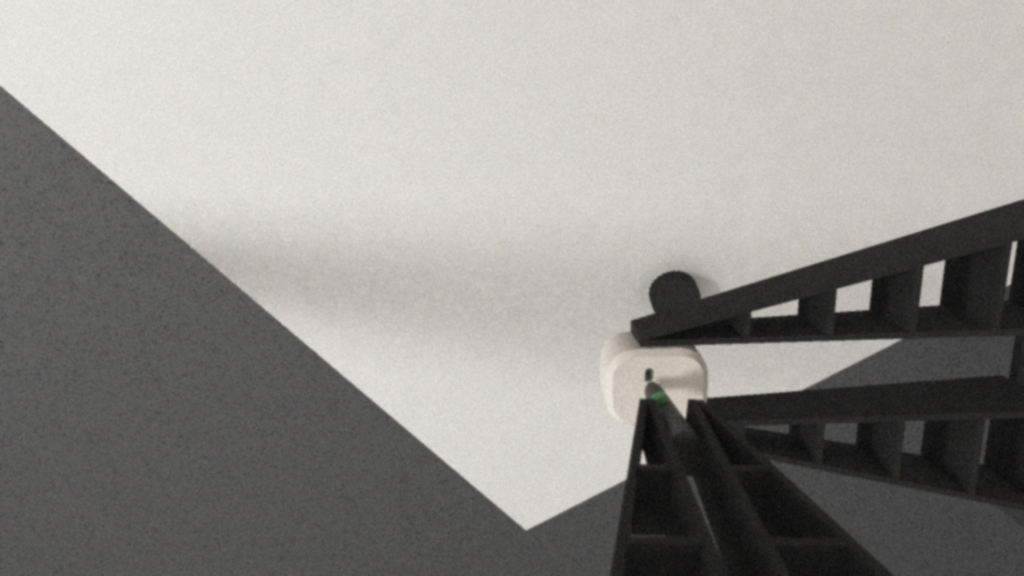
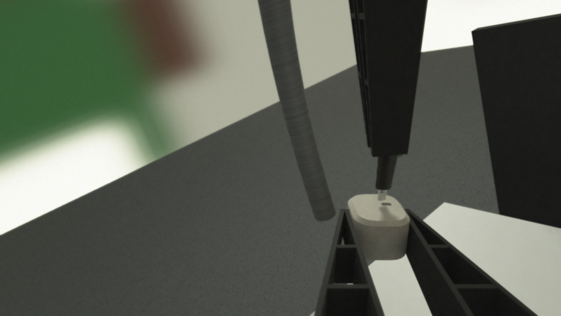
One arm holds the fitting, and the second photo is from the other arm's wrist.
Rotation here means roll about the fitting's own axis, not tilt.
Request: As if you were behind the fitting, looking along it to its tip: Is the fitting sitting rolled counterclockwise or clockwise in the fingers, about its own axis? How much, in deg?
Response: counterclockwise, 26°

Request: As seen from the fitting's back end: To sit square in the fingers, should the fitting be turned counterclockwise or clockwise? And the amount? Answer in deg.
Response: clockwise, 26°

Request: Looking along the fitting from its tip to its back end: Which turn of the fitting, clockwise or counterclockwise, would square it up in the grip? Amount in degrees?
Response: counterclockwise, 26°

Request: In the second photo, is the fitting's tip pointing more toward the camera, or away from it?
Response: away
